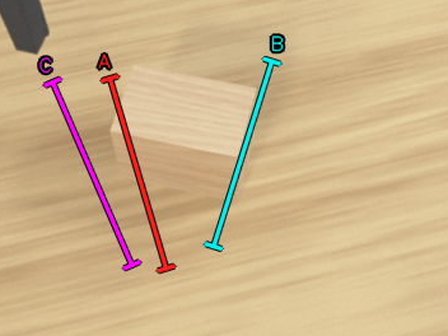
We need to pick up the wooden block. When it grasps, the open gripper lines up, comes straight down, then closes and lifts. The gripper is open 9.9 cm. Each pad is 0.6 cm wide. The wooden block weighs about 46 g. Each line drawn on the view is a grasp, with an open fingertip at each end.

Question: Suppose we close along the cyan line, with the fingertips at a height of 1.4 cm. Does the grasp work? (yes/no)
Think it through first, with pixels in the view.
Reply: Open fingertips: [213, 246] and [271, 61]
Way in: clear.
The fingers overlap it by 2.5 cm from their tips.
Width at the pads: 3.4 cm
Once gripped, the pads press on it head-on.
Weight: about 46 g
Center of mass: [186, 134], 2.6 cm horizontally from the middle of where it's gripped
The pads can hold that.
Answer: yes
